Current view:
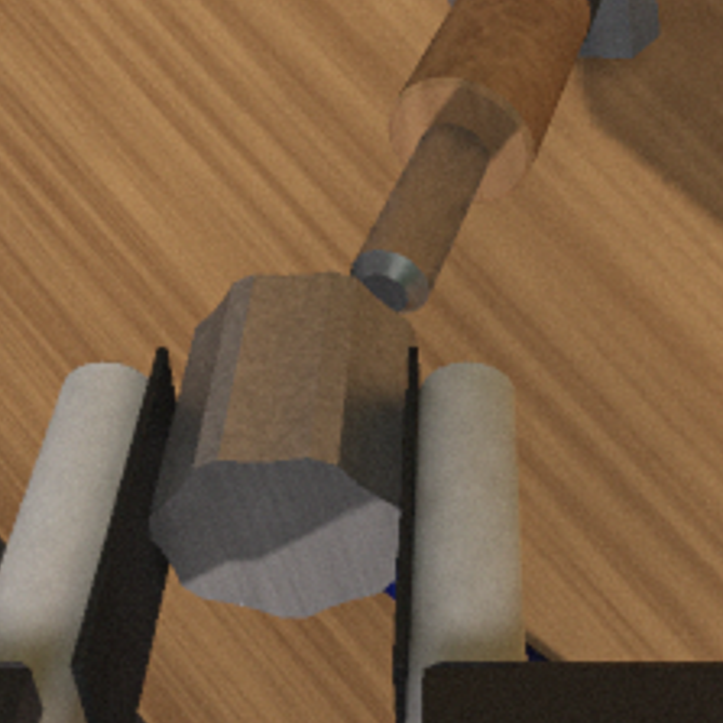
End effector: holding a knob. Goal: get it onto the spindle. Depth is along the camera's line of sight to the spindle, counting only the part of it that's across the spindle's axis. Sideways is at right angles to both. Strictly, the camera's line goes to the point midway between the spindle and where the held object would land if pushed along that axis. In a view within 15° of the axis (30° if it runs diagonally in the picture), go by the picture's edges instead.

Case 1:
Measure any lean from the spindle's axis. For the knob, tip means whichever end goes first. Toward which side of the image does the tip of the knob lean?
Left

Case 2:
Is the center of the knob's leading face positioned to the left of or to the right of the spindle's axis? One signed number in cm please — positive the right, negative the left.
-0.34

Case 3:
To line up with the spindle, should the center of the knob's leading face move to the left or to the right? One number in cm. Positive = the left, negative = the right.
-0.34

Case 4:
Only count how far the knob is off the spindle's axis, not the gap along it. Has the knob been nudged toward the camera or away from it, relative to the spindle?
Toward it
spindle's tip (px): [383, 293]
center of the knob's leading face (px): [306, 347]
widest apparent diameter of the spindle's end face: 50 px
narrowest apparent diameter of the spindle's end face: 34 px
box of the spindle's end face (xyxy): [360, 274, 407, 312]
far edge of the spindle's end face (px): [375, 308]
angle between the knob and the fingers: 0°
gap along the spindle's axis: 0.91 cm
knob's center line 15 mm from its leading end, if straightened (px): [217, 510]
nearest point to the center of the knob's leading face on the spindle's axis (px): [342, 376]
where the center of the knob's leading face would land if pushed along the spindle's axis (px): [350, 266]
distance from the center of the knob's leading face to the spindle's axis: 0.36 cm
